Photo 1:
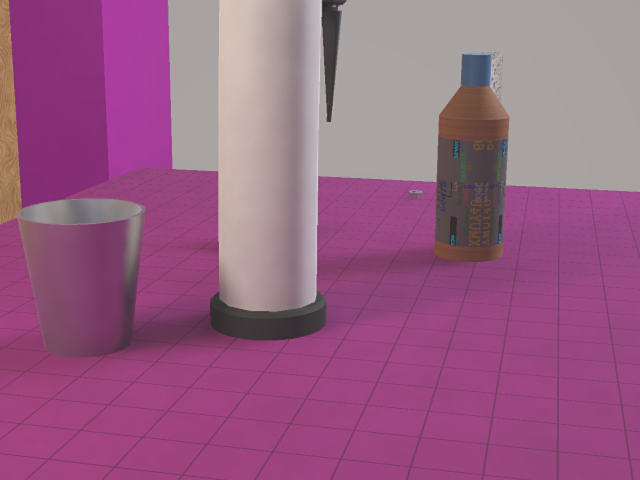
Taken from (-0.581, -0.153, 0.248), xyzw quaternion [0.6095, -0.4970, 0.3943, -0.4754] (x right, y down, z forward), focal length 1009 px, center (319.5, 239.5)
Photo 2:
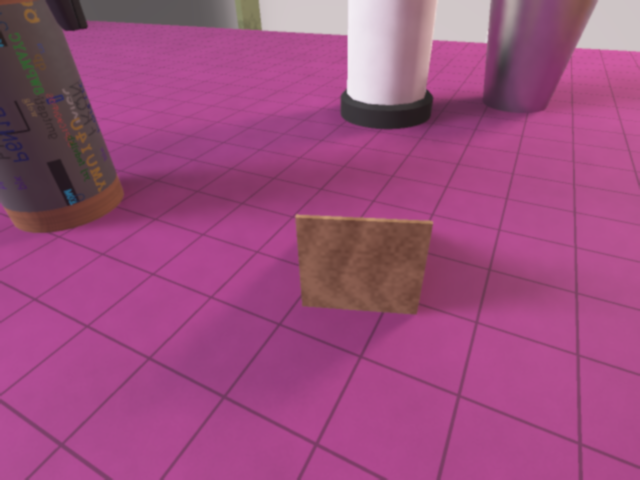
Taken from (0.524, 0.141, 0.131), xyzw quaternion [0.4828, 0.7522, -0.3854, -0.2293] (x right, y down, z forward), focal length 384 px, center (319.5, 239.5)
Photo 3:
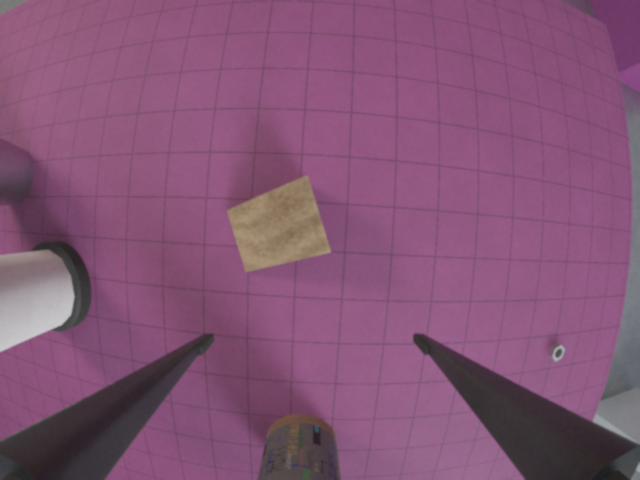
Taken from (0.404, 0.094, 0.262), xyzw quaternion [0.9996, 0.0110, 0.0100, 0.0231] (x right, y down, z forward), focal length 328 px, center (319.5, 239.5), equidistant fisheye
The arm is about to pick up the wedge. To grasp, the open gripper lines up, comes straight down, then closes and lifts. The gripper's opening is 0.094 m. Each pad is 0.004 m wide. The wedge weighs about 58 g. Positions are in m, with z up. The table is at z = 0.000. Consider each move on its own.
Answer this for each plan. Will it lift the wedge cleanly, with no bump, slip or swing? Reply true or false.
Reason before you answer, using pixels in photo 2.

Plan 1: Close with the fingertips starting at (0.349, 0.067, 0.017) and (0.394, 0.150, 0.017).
Open fingertips: (339, 202) and (482, 295)
Their height above the table: 0.017 m
Way in: clear.
The fingers overlap it by 0.019 m from their tips.
They meet a corner or a slope.
That's too steep for friction to hold.
Answer: false

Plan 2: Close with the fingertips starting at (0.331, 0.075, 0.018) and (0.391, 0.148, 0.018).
Open fingertips: (364, 189) and (479, 287)
Their height above the table: 0.018 m
Way in: clear.
The fingers overlap it by 0.008 m from their tips.
They meet a corner or a slope.
That's too steep for friction to hold.
Answer: false
